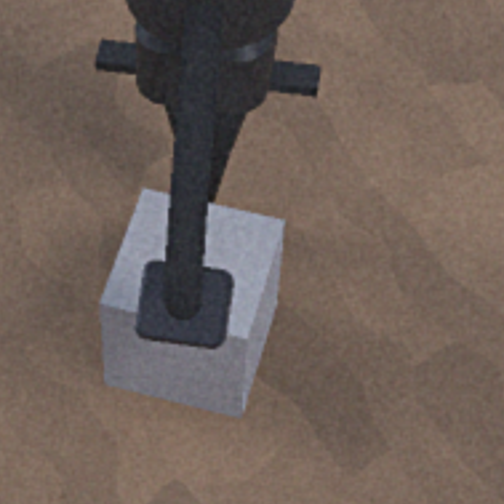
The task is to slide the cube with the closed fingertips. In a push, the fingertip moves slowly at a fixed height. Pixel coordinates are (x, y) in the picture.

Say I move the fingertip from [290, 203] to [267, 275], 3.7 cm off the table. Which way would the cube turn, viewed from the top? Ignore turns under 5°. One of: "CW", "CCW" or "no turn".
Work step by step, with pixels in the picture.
In the picture, it goes mostly down.
The center of mass is at [192, 304]. Projected to the push's height, it's at [193, 295].
The push's line passes right of the center of mass.
Pushing down, right of the center of mass, turns it clockwise.
Answer: CW
